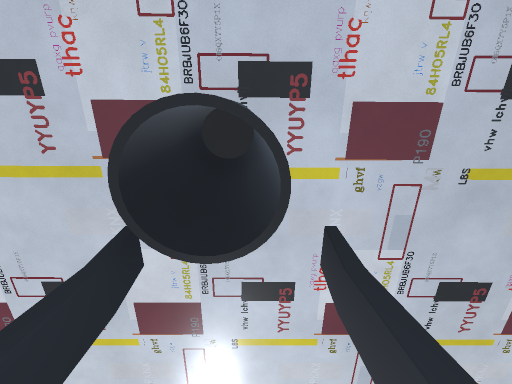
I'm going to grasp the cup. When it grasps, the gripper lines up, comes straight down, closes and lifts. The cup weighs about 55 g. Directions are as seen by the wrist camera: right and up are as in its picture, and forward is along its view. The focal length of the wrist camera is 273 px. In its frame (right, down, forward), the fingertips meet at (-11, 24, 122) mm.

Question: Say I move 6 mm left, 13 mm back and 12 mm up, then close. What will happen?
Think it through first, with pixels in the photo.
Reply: Open fingertips: (111, 223) and (314, 223)
Their height above the table: 94 mm
Way in: clear.
The fingers overlap it by 12 mm from their tips.
Width at the pads: 55 mm
Once gripped, the pads press on it about 20° from head-on.
Weight: about 55 g
Center of mass: (219, 150), 21 mm horizontally from the middle of where it's gripped
The pads can hold that.
Answer: It's held firmly, and lifts cleanly.

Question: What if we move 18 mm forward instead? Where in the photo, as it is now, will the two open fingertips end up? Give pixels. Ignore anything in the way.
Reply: (155, 239) and (313, 239)

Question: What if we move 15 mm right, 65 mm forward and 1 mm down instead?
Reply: (202, 229) and (320, 229)

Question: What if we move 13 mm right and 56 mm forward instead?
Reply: (196, 229) and (320, 229)
